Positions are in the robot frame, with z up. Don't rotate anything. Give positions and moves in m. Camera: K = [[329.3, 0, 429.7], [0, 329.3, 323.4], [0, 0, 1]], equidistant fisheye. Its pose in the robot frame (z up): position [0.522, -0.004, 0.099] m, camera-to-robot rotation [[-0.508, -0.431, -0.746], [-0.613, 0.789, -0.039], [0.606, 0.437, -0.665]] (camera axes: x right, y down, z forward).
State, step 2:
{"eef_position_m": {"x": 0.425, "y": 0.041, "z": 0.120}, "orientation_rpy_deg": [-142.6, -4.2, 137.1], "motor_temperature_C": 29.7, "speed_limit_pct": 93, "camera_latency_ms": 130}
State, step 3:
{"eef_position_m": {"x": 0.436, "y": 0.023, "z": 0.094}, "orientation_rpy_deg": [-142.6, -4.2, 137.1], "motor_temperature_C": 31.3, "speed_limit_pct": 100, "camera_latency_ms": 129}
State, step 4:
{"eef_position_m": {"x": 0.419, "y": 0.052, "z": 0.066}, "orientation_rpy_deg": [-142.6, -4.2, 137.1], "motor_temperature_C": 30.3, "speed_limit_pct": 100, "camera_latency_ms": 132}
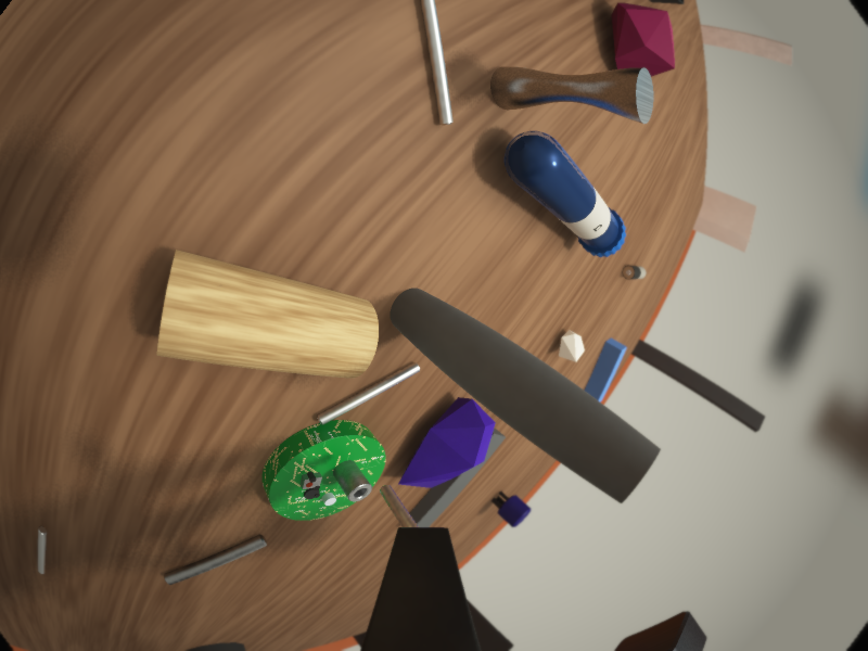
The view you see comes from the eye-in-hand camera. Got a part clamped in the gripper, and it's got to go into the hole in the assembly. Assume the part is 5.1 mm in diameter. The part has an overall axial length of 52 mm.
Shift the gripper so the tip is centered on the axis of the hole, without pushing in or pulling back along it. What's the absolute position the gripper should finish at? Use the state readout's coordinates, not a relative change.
{"x": 0.411, "y": 0.068, "z": 0.066}
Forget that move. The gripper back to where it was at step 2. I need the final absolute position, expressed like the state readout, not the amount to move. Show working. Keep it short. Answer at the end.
Now at {"x": 0.419, "y": 0.052, "z": 0.066}
Move by {"x": 0.006, "y": -0.011, "z": 0.054}
x: 0.419 + 0.006 = 0.425
y: 0.052 - 0.011 = 0.041
z: 0.066 + 0.054 = 0.120
Answer: {"x": 0.425, "y": 0.041, "z": 0.120}
